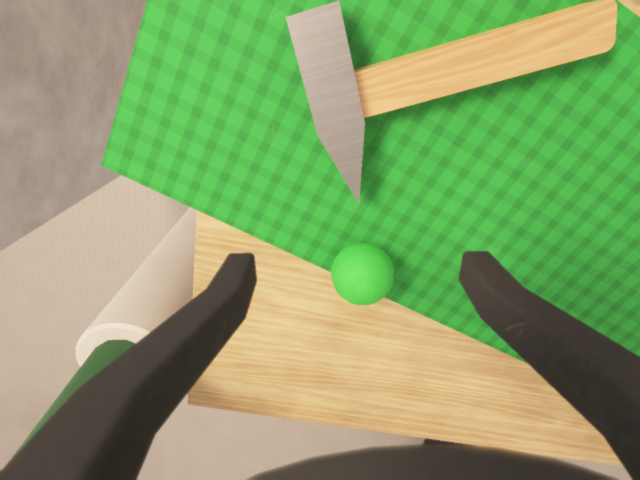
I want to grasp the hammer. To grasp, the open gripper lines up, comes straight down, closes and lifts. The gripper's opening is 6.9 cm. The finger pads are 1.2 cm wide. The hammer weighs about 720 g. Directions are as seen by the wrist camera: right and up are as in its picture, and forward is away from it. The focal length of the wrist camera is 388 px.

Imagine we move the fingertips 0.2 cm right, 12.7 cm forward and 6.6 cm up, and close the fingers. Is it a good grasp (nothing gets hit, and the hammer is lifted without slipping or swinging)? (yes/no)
no
